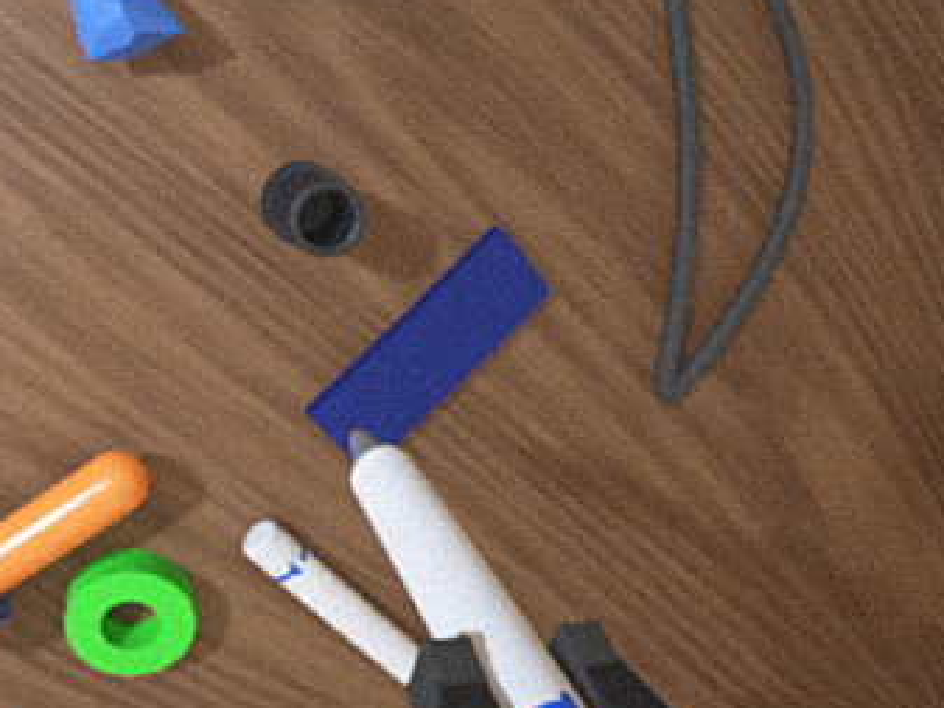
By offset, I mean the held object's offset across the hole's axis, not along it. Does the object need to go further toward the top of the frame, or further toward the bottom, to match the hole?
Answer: Further toward the top
